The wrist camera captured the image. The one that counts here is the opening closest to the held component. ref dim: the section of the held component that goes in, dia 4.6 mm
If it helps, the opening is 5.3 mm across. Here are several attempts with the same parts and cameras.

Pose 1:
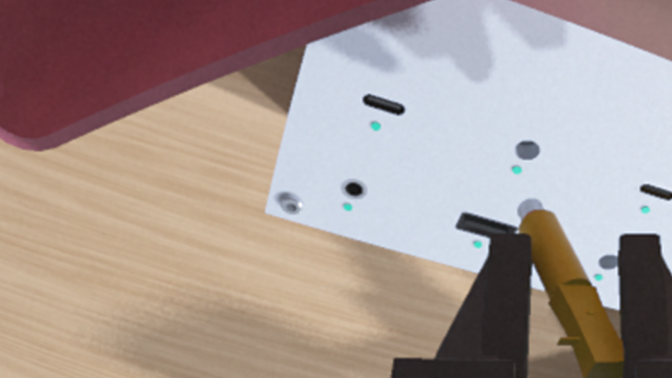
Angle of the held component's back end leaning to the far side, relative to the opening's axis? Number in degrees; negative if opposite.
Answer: 0
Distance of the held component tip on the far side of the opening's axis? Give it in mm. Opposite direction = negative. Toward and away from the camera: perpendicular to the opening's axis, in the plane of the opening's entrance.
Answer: -4.7
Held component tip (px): (529, 207)
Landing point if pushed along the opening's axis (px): (527, 131)

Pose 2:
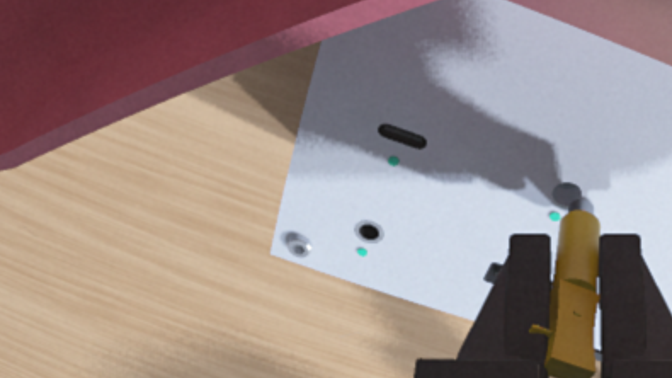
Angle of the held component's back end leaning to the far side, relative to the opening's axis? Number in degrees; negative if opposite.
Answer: 0
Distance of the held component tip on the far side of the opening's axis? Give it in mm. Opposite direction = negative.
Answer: 3.0
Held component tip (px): (581, 208)
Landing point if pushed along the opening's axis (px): (581, 207)

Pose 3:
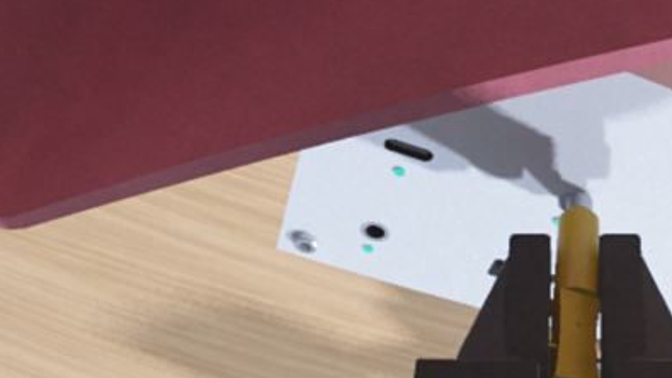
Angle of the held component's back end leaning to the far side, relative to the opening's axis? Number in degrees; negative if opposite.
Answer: 0
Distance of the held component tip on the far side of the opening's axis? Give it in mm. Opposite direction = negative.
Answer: -1.2
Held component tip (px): (579, 201)
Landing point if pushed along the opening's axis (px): (579, 198)

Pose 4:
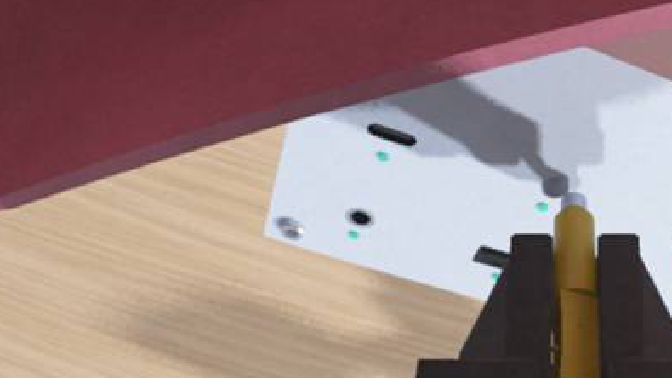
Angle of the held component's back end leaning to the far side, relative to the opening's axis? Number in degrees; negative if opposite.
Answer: 1
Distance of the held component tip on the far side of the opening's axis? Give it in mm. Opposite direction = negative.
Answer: 0.2
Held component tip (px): (574, 200)
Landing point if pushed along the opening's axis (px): (574, 189)

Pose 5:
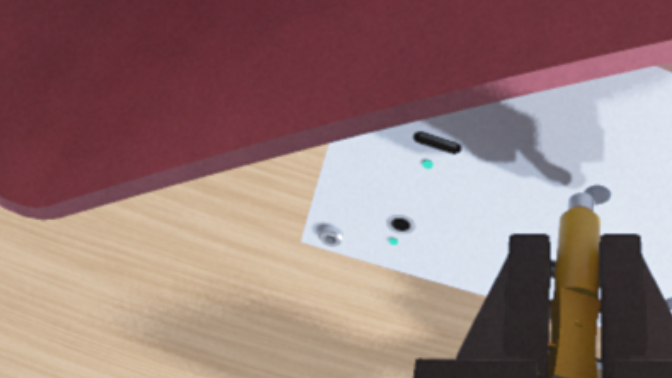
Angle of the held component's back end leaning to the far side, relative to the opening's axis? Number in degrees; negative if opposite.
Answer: 0
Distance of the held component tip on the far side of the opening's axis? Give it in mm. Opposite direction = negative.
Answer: -1.9
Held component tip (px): (581, 201)
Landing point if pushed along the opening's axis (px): (581, 188)
